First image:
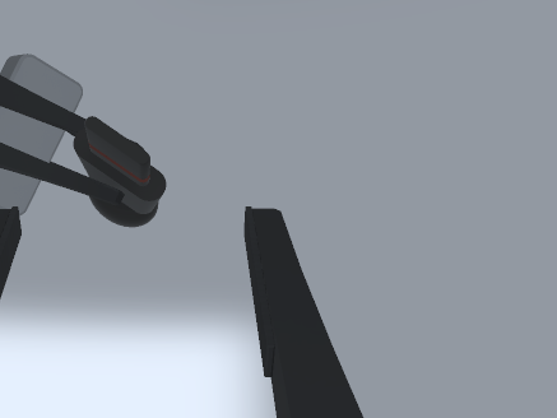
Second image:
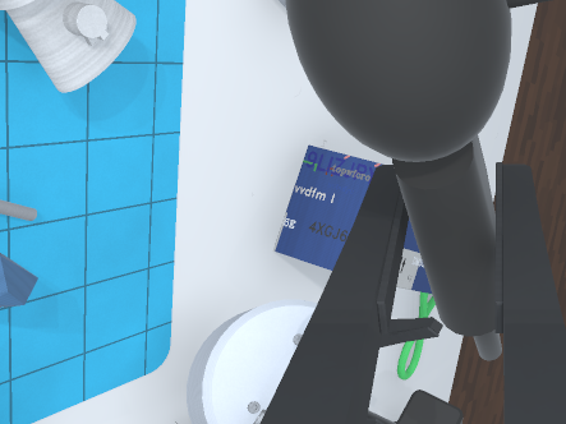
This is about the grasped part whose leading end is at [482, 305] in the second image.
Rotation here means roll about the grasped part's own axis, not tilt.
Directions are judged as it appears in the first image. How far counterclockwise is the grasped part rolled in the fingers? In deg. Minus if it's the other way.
-10
